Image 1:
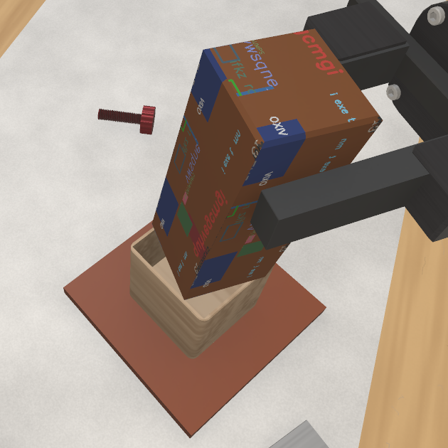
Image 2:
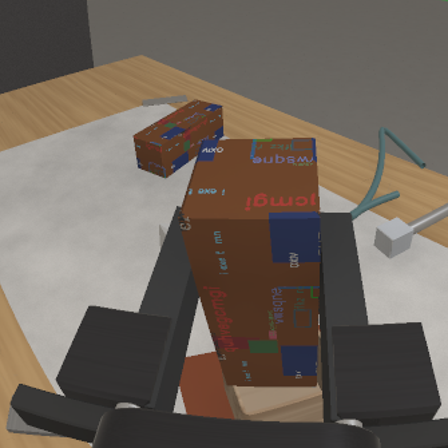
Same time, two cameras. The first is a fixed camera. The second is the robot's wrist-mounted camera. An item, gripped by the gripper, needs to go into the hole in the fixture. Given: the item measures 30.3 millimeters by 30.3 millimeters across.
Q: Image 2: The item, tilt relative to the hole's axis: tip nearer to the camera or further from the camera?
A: further
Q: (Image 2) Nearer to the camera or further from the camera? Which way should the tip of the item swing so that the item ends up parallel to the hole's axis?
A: nearer
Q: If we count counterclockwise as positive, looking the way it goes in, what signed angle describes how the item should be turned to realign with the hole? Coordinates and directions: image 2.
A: 21.5°
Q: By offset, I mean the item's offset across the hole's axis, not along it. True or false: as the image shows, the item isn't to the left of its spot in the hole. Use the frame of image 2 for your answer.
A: False
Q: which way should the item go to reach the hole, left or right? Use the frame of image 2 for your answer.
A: right
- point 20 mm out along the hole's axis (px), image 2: (280, 328)
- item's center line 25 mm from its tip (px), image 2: (269, 315)
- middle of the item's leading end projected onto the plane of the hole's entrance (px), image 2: (273, 358)
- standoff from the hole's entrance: 4.6 mm
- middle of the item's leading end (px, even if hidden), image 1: (206, 250)
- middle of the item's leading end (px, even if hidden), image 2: (273, 352)
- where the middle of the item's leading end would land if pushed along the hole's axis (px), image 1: (205, 257)
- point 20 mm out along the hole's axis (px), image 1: (210, 222)
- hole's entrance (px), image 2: (279, 359)
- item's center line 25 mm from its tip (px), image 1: (224, 214)
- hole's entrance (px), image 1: (203, 251)
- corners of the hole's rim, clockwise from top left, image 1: (132, 246), (203, 192), (276, 256), (203, 318)
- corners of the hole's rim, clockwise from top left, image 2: (219, 335), (306, 313), (345, 382), (246, 412)
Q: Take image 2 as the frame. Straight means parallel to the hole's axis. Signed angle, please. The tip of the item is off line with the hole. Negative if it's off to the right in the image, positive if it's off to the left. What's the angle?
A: -3.4°
